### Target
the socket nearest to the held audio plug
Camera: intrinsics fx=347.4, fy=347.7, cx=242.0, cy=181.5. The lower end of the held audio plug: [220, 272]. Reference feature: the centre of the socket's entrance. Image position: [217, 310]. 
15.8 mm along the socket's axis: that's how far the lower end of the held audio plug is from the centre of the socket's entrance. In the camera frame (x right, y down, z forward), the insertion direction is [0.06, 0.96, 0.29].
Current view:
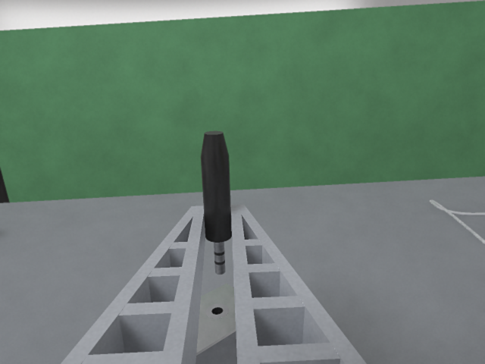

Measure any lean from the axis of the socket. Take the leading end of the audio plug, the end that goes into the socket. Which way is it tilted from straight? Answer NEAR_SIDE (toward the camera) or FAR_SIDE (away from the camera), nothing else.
FAR_SIDE

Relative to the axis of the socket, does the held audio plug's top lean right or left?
right

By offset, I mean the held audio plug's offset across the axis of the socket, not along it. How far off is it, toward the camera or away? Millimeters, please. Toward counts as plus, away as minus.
+1.2 mm

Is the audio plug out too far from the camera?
No

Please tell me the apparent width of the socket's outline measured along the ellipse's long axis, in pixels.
12 px

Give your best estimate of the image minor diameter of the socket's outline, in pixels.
7 px

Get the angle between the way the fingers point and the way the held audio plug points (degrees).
92 degrees

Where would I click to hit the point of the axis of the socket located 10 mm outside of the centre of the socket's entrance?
[215, 286]

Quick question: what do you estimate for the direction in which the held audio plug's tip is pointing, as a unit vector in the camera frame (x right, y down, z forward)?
[0.02, 0.94, 0.33]

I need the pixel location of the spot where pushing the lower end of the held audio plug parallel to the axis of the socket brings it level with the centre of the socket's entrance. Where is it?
[223, 312]

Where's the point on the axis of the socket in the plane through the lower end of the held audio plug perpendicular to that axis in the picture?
[213, 271]

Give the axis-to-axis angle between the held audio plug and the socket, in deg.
3 degrees
